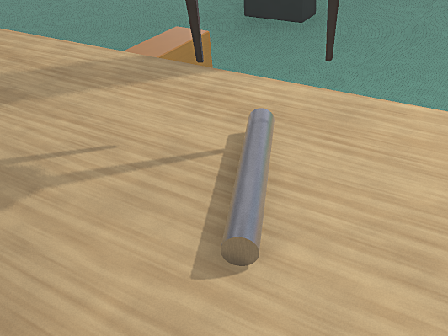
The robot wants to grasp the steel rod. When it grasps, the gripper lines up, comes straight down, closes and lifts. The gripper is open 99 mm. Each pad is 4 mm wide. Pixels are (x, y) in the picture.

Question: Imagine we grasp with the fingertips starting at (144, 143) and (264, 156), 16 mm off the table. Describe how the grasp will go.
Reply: A finger hits the steel rod on the way in.
